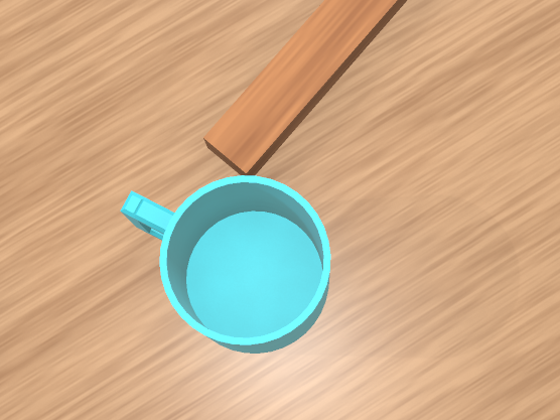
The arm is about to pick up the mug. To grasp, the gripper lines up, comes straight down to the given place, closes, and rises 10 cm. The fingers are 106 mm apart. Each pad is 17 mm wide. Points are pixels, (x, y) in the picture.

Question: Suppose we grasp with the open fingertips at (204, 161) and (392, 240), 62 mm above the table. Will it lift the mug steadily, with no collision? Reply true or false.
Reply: false
